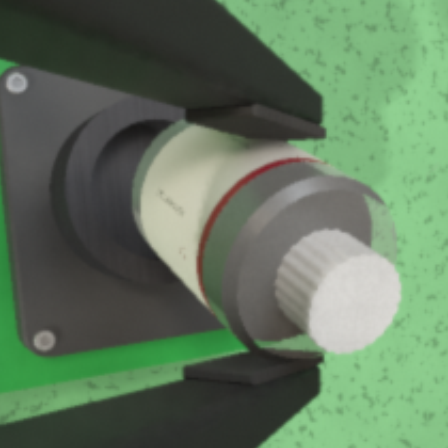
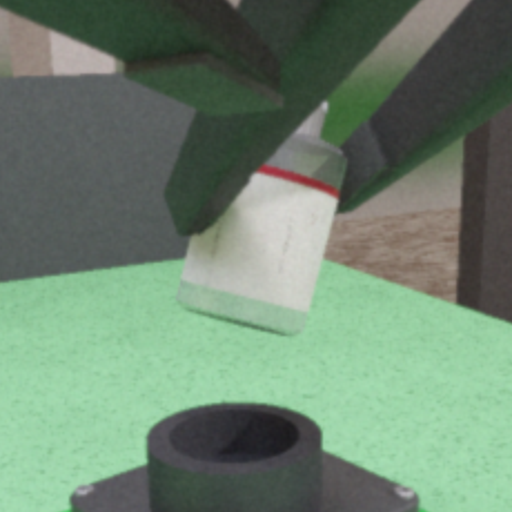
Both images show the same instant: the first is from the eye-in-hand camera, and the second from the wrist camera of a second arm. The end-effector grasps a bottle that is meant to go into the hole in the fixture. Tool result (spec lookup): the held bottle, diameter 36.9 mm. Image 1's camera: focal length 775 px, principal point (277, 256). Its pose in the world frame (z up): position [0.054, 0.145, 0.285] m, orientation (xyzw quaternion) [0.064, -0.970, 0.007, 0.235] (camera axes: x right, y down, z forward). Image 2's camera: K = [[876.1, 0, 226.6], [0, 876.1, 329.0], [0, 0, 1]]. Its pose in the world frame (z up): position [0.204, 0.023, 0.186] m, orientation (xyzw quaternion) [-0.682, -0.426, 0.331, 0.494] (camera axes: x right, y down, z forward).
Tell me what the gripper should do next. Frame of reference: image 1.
Tilt the bottle's back end 21° up in the image, pivoting on its leading end. Shift the bottle 2 mm up in the image and 1 mm farther from the camera. Then push it straight in.
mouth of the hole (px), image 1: (161, 189)
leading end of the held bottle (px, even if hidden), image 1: (205, 188)
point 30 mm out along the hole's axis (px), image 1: (201, 182)
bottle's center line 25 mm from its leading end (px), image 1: (251, 224)
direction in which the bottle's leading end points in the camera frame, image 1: [-0.47, -0.37, 0.80]
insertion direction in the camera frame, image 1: [-0.46, -0.02, 0.89]
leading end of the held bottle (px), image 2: (237, 322)
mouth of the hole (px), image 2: (234, 434)
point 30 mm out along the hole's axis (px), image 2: (231, 337)
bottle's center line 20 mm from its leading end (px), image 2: (255, 253)
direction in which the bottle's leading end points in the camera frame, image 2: [-0.25, 0.97, 0.06]
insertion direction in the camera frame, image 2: [0.03, 0.96, 0.29]
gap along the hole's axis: 34 mm
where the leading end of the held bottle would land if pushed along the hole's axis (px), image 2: (240, 434)
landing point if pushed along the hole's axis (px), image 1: (158, 195)
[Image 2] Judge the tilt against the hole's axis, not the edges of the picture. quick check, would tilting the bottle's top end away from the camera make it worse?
yes
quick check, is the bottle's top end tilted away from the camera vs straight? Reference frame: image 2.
yes
